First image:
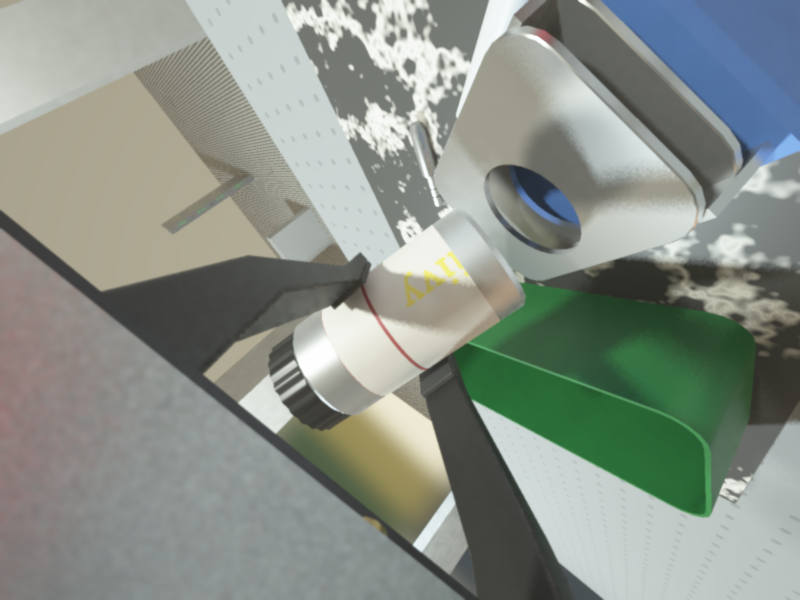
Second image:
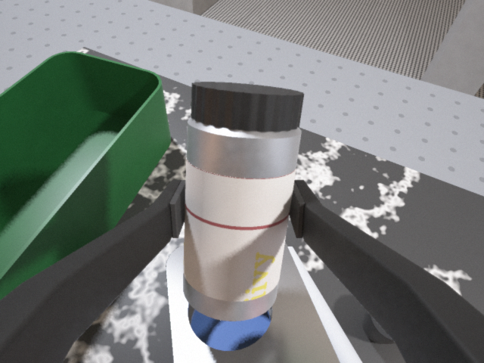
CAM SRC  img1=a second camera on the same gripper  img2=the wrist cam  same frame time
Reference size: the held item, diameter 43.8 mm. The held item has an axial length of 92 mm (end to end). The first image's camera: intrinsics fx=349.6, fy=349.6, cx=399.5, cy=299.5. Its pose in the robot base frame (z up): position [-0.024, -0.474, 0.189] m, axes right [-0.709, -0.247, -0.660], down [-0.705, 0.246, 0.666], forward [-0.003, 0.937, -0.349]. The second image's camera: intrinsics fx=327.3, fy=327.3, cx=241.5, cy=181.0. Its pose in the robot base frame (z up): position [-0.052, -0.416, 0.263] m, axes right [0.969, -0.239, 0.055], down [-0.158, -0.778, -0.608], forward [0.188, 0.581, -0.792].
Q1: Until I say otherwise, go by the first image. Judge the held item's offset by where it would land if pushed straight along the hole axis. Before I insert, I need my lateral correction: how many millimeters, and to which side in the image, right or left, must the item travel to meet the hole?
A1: 1.1 mm, left
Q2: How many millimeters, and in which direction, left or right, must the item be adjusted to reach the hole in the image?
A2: 1.1 mm, left
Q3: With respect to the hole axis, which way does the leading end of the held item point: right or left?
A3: right
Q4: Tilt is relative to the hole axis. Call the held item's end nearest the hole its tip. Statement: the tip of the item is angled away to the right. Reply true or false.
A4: true
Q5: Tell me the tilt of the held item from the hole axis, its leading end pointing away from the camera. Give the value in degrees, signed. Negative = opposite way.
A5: -17
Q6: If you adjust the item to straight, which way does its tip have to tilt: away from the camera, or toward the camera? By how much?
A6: Away from the camera, 17 degrees
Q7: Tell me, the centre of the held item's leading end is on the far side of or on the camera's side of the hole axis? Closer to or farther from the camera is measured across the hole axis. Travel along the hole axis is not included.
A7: camera's side
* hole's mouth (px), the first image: (528, 212)
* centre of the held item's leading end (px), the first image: (492, 253)
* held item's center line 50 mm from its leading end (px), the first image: (385, 328)
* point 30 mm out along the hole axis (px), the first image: (477, 265)
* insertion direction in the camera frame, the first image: [0.70, -0.70, 0.13]
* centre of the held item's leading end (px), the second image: (229, 289)
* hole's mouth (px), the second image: (230, 306)
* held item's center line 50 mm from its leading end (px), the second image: (238, 191)
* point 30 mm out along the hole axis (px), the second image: (228, 273)
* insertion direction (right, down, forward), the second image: [0.00, 0.77, 0.64]
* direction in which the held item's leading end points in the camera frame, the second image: [-0.09, 0.93, 0.35]
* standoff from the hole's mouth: 24.8 mm
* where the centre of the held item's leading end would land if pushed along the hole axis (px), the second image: (231, 316)
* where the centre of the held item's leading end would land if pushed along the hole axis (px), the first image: (535, 209)
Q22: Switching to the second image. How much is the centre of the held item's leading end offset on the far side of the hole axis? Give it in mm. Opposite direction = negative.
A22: -5.1
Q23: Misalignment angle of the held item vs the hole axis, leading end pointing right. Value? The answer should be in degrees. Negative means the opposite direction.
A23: -6
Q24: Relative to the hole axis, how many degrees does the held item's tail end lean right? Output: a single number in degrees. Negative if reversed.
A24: 6
